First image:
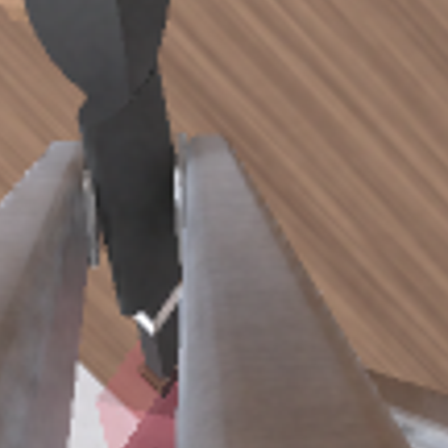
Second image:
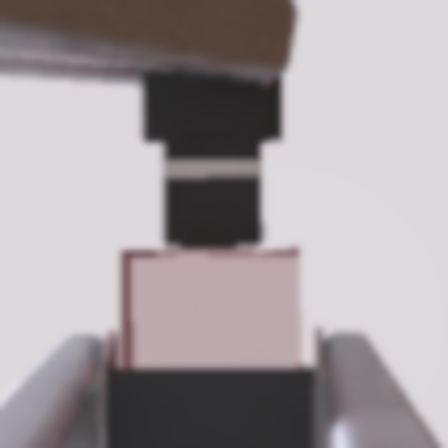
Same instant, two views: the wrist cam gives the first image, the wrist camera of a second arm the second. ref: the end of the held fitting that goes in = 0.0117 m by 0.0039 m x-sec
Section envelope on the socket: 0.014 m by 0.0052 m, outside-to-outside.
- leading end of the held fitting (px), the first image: [171, 351]
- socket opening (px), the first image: [171, 355]
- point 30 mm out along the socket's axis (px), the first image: [133, 163]
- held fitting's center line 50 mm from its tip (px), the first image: [102, 10]
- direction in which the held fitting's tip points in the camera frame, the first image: [0.14, 0.85, 0.51]
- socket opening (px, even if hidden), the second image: [213, 252]
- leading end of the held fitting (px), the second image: [214, 247]
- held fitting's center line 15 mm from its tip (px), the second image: [212, 121]
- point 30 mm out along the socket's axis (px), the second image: [211, 0]
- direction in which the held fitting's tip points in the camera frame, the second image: [0.01, 1.00, -0.03]
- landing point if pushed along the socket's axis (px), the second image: [214, 252]
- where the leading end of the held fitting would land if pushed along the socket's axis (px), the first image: [172, 354]
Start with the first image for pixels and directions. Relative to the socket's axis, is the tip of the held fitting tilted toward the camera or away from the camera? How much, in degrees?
away, 0.1°
